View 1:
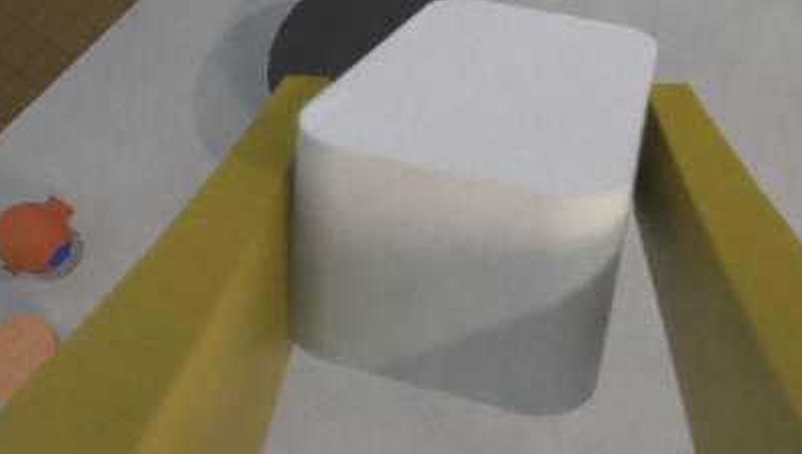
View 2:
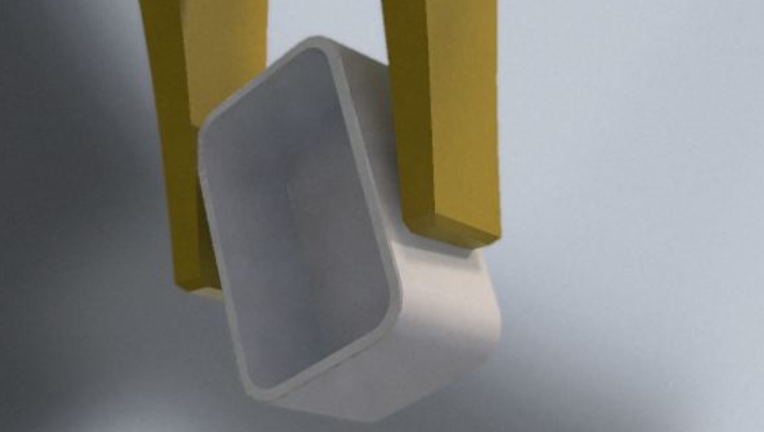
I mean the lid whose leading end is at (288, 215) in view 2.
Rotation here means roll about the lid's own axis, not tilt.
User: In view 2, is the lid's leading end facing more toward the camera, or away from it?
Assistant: toward
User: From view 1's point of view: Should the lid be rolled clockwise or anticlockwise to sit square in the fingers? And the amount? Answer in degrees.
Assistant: anticlockwise, 14°
